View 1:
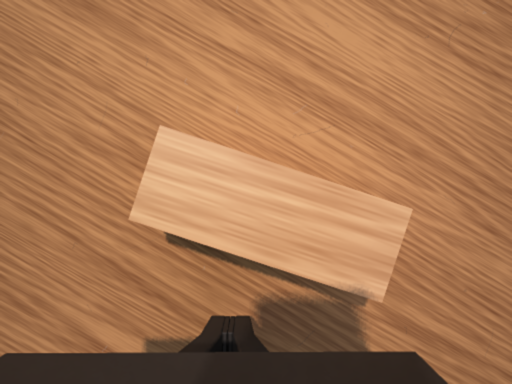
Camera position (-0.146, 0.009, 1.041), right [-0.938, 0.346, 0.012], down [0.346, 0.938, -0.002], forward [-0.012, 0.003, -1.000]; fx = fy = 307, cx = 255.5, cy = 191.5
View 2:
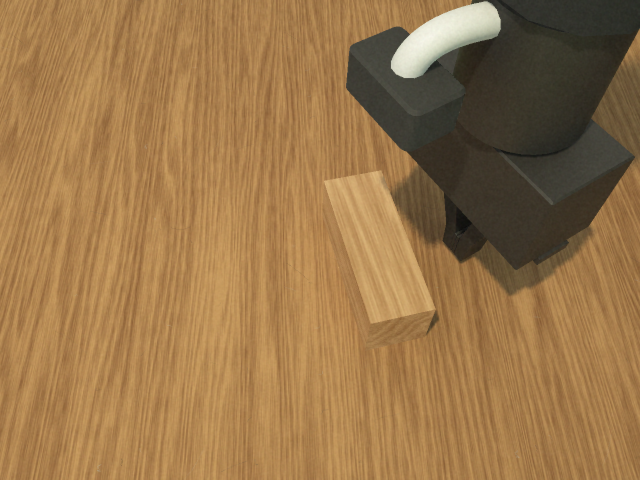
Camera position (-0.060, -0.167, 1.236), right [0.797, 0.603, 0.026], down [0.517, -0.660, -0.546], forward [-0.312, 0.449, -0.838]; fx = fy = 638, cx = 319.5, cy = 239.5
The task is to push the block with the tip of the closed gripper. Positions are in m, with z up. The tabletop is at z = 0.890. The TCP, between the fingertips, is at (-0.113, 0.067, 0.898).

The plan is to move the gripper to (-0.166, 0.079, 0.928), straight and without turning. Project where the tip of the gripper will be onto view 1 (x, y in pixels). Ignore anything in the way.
(370, 350)

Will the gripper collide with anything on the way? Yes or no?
No
